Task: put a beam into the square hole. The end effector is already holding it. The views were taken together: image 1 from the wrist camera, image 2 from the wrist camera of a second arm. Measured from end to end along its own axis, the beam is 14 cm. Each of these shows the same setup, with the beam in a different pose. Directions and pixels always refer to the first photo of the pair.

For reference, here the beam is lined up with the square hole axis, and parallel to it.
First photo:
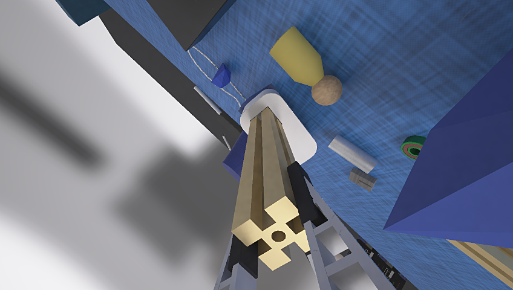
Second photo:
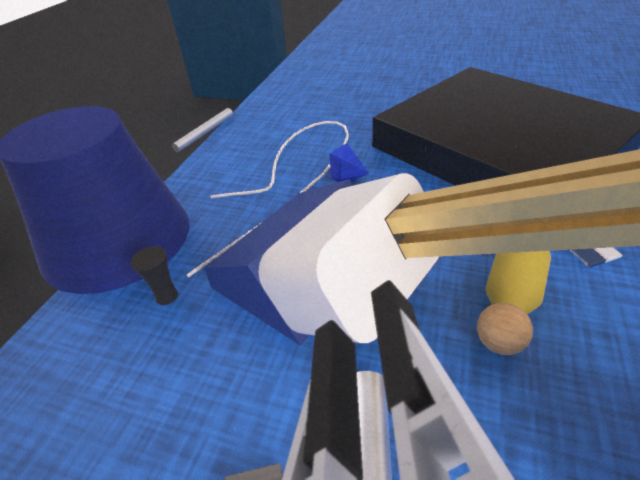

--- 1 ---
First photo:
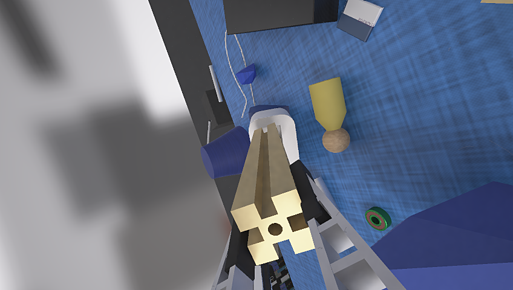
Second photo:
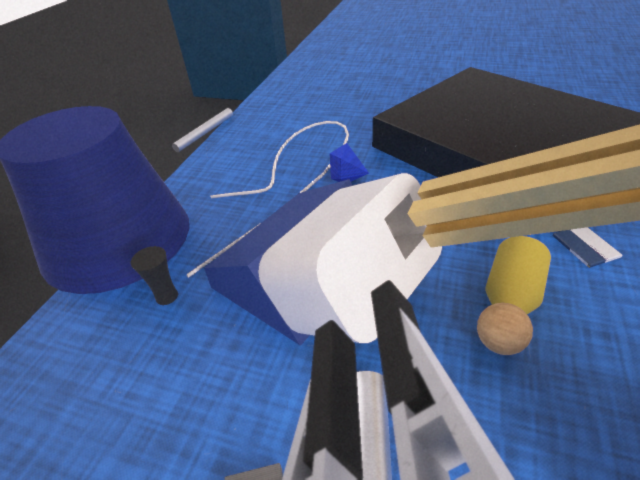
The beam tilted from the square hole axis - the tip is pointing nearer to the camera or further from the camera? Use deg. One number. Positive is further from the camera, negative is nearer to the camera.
+5
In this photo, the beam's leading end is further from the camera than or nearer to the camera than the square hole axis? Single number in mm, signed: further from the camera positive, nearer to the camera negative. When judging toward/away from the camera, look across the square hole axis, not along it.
-4
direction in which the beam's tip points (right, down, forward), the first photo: [0.07, -0.25, 0.97]
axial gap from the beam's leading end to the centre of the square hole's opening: 9 mm

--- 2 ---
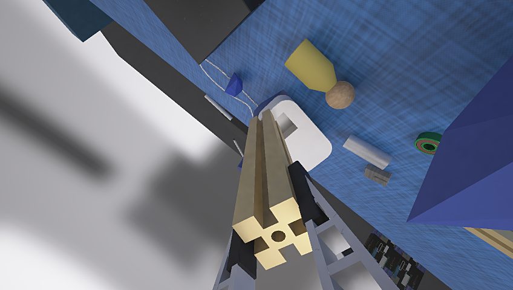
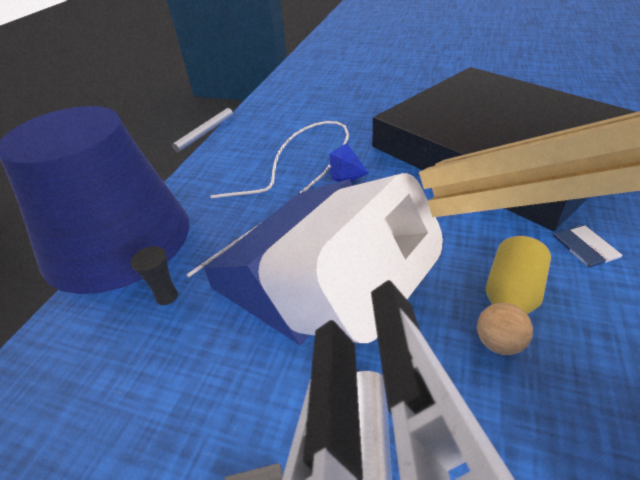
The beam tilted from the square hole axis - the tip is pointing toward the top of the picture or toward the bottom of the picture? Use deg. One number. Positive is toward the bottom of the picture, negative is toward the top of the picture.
0
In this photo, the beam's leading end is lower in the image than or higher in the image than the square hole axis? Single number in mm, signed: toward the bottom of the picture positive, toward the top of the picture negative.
-7
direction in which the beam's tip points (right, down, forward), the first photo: [0.04, -0.35, 0.94]
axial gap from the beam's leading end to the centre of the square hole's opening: 11 mm

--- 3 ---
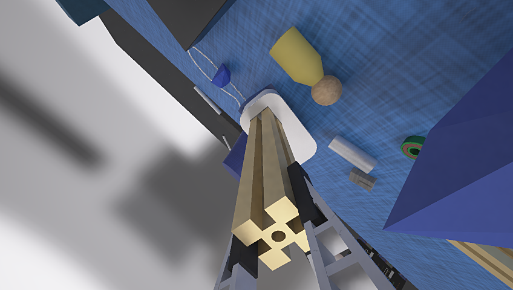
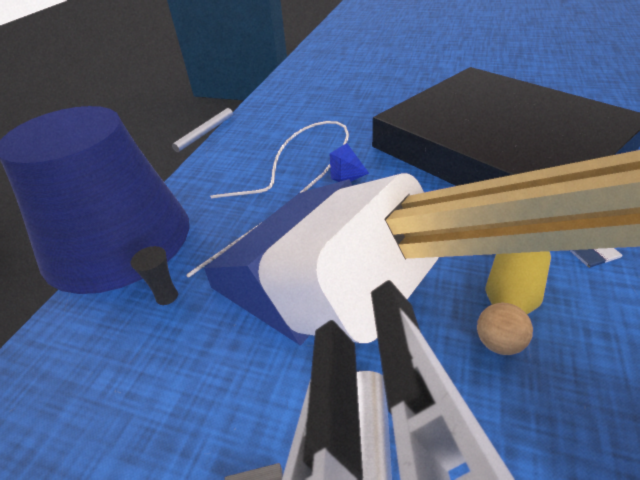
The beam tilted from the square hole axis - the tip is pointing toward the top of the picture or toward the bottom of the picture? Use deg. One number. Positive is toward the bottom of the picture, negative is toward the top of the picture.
0
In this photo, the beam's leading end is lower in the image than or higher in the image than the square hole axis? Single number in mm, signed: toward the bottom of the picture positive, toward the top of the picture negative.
0
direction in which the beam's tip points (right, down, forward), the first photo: [0.04, -0.36, 0.93]
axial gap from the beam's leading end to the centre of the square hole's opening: 0 mm
